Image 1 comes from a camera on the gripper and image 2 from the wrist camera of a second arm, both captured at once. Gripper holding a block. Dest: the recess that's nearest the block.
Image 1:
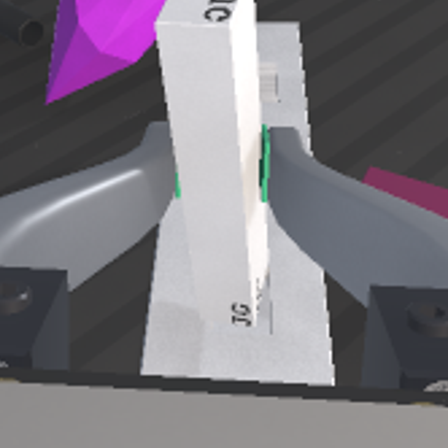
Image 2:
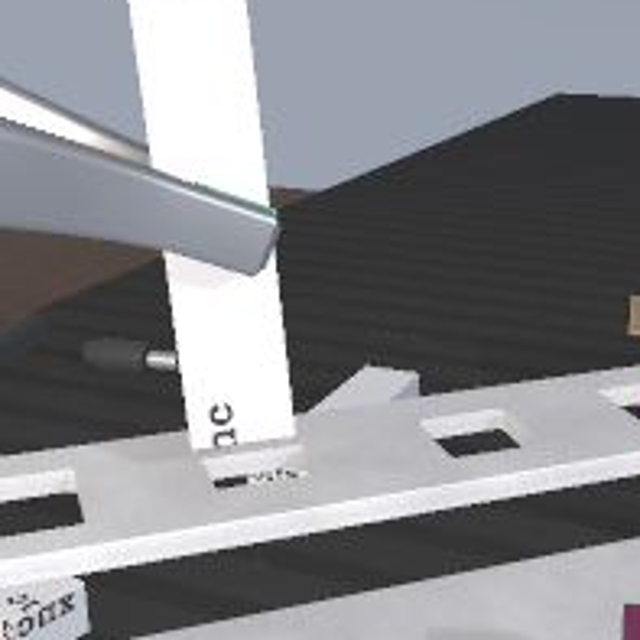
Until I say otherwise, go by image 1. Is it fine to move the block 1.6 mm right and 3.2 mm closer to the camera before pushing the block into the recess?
Not yet. That move goes the wrong way. Swing the block's tail end 4 degrees right and 4 degrees farther from the camera, pivoting on its tip. Twist it 11 degrees counterclockwise, as seen from its tail end. Shift the block 1.6 mm right and 3.2 mm farther from the camera. Then slide it straight in.
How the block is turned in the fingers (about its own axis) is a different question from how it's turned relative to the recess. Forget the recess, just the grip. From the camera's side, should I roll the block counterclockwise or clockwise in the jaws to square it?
counterclockwise
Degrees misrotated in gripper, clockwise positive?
+11°
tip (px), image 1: (235, 289)
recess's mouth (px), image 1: (241, 298)
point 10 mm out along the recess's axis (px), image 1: (242, 271)
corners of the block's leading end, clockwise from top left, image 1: (218, 253), (268, 260), (254, 327), (200, 319)
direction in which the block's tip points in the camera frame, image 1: [0.10, 0.77, 0.63]
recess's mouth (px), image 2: (261, 465)
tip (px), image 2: (242, 432)
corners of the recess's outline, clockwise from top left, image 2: (201, 459), (303, 443), (323, 472), (216, 489)
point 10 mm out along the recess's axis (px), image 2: (259, 420)
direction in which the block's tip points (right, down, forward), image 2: [0.08, 0.96, 0.27]
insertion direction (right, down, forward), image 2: [0.00, 0.95, 0.31]
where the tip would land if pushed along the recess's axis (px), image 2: (244, 464)
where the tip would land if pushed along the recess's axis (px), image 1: (235, 308)
